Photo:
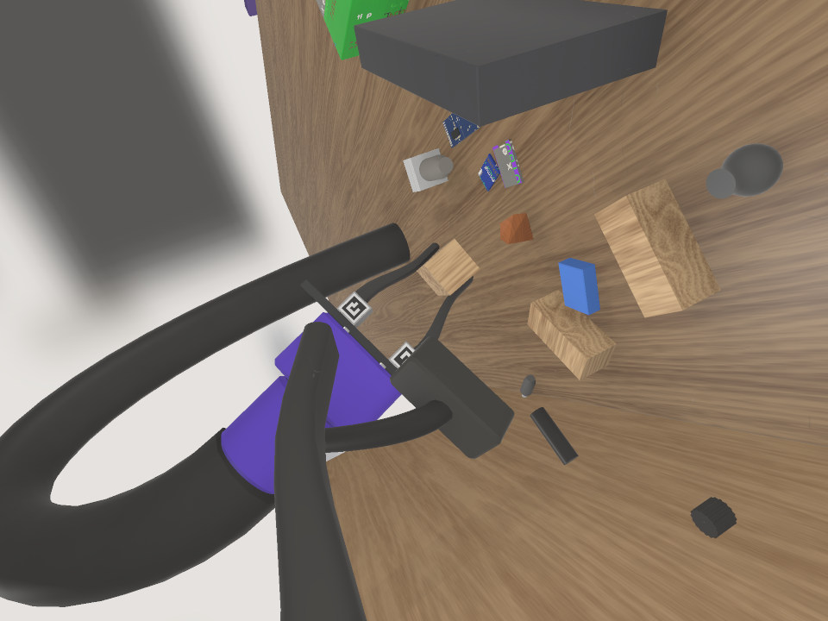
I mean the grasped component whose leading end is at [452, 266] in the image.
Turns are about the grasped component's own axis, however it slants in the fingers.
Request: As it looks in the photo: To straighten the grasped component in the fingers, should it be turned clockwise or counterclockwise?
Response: counterclockwise
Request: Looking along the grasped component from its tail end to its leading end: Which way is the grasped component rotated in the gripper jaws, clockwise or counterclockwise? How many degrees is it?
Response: counterclockwise, 5.0°
